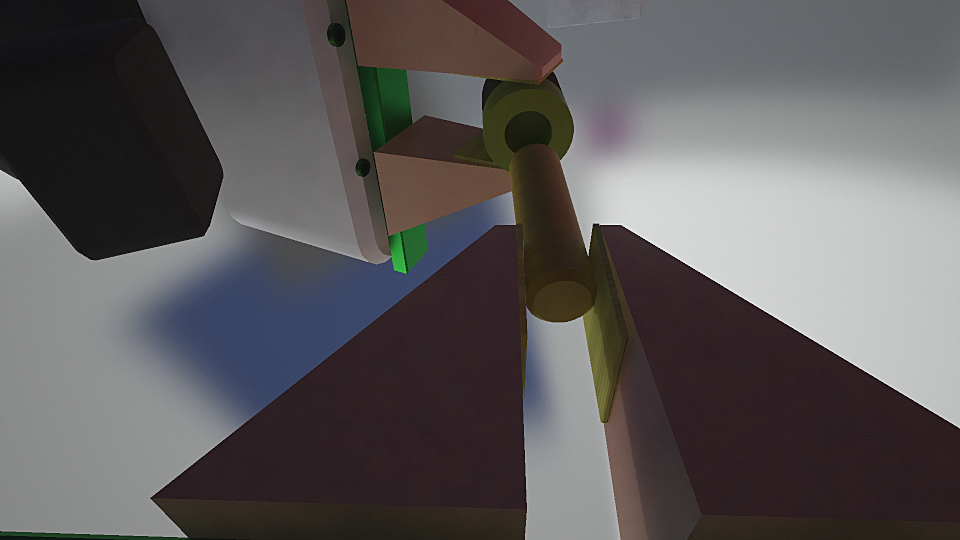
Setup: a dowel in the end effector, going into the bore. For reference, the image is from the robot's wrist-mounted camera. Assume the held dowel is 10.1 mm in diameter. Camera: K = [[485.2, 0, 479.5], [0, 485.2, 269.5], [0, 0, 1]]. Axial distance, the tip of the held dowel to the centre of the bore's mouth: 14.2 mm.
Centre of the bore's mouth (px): (528, 134)
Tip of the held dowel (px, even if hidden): (534, 164)
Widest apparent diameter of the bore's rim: 49 px
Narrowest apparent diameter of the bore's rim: 44 px
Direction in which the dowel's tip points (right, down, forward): [-0.01, -0.64, 0.77]
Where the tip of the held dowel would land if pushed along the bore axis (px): (528, 134)
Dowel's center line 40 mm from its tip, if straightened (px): (562, 302)
